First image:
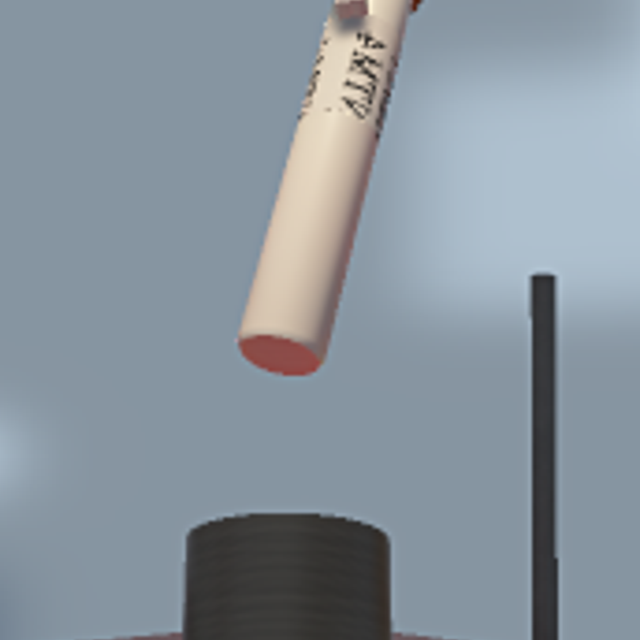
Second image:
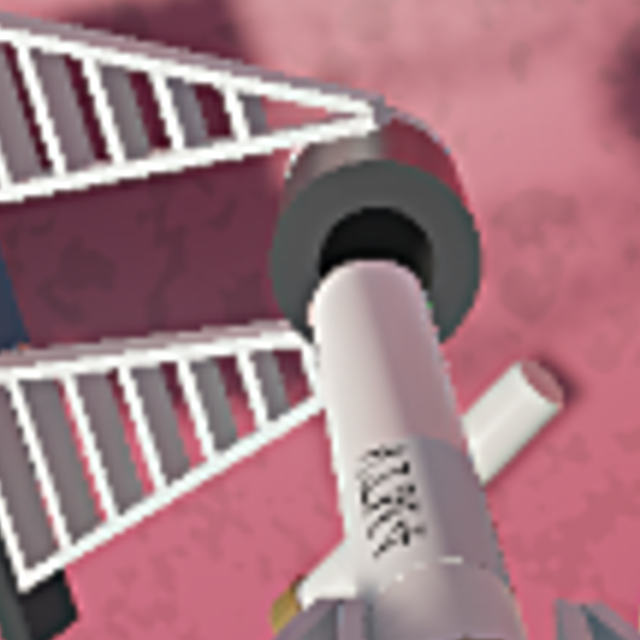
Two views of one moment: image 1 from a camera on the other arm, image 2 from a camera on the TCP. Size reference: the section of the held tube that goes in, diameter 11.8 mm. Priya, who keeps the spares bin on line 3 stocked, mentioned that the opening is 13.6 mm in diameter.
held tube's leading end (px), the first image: (279, 356)
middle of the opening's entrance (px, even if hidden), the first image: (287, 541)
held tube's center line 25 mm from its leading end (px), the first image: (320, 199)
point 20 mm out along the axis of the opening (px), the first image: (289, 390)
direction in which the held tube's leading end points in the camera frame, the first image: [-0.23, 0.88, -0.42]
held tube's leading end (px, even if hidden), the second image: (368, 308)
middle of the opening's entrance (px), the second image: (376, 264)
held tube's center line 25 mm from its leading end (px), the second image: (396, 431)
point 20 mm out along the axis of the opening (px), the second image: (380, 308)
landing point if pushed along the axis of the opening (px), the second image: (366, 254)
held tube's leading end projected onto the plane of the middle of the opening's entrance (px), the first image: (276, 539)
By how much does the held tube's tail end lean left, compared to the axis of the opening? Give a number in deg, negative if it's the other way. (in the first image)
-12
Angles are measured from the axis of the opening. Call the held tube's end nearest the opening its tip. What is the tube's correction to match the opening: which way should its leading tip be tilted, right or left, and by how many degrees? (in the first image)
Right, 12 degrees
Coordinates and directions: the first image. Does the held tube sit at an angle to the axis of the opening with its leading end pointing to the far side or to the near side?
near side
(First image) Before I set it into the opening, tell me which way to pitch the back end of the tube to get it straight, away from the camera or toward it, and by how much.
Toward the camera by 3°
